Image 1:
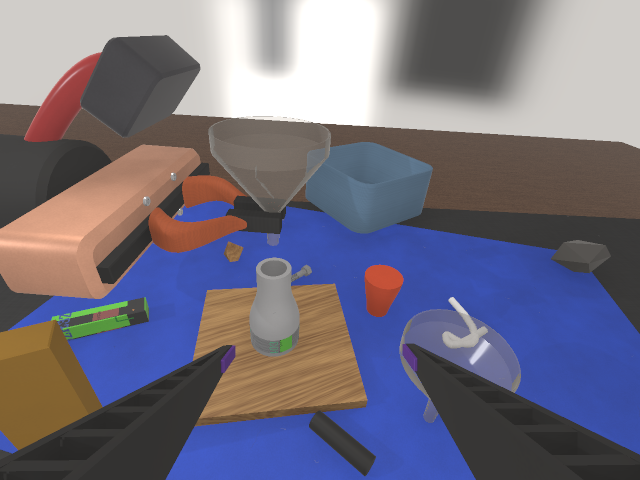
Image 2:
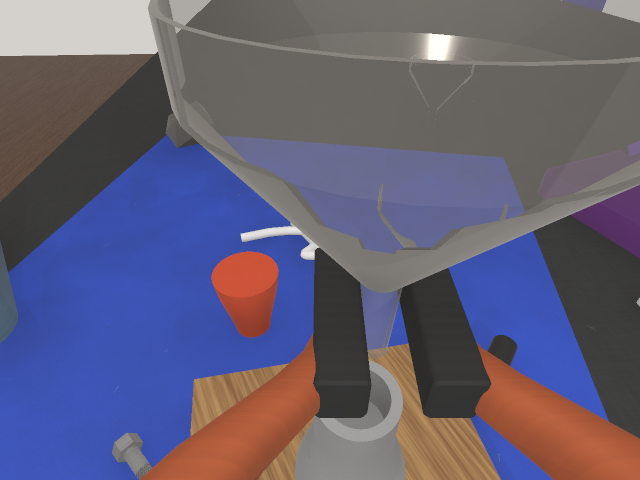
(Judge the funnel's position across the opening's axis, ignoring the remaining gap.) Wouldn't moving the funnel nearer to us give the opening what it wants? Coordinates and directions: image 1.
No
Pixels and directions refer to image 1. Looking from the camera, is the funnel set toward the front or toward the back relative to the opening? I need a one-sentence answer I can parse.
It is set toward the front.
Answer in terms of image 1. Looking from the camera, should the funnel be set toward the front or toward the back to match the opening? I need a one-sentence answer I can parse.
It should be set toward the back.
